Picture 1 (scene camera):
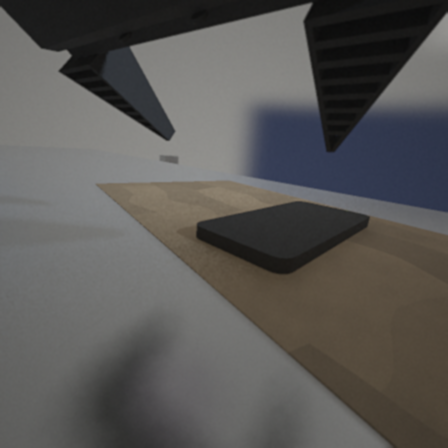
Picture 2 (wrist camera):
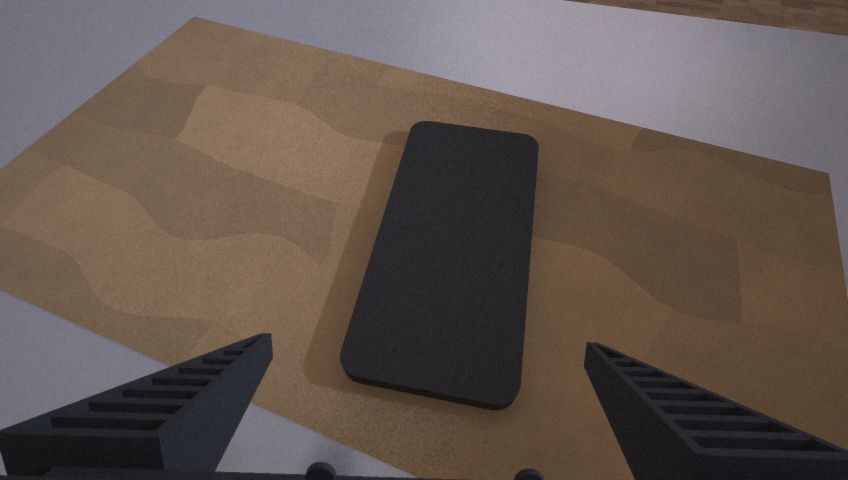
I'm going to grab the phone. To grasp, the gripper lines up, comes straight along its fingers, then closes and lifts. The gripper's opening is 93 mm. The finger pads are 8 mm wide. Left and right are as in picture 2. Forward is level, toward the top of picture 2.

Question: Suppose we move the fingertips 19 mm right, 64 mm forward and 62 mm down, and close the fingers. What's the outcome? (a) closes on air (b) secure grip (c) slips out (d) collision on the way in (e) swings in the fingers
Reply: d

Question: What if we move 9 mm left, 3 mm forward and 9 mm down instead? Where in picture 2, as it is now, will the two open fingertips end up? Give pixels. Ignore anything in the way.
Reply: (254, 347) and (546, 356)

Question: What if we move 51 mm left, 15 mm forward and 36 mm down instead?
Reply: (172, 342) and (413, 349)

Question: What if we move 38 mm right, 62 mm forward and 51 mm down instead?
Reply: (408, 259) and (607, 264)

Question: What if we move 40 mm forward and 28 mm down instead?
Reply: (310, 276) and (543, 282)

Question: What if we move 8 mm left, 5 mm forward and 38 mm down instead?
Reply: (282, 371) and (531, 378)

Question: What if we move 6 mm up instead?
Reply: (266, 338) and (591, 347)

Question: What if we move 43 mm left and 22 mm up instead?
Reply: (80, 313) and (441, 323)
